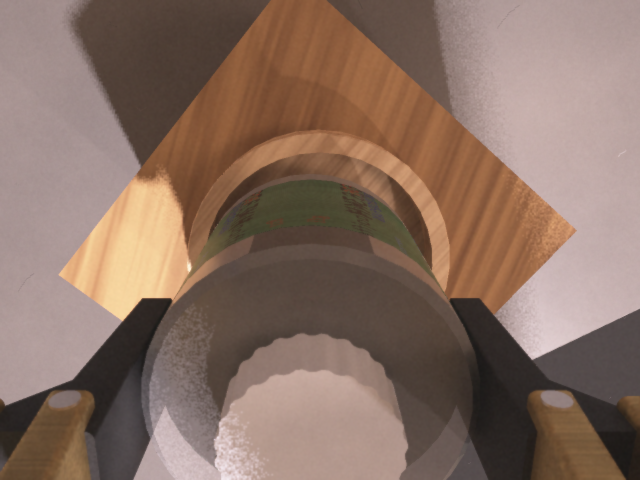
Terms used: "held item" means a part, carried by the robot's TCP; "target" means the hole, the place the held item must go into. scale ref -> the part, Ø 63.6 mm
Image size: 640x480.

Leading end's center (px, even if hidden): (310, 277)
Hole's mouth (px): (319, 266)
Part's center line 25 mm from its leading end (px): (310, 314)
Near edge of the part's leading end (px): (302, 180)
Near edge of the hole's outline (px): (309, 153)
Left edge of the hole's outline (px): (206, 276)
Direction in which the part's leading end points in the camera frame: [0.00, -0.30, 0.95]
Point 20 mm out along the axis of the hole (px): (321, 290)
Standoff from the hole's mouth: 1.6 mm
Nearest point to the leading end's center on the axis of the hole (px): (319, 268)
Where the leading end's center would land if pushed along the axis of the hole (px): (310, 276)
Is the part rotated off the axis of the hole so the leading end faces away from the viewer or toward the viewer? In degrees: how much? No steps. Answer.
2.4 degrees toward
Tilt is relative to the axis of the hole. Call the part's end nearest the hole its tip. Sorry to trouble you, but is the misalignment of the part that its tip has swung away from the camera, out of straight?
No
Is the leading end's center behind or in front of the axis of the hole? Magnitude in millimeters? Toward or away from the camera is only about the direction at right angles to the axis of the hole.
2.7 mm behind
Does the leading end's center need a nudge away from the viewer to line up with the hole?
No
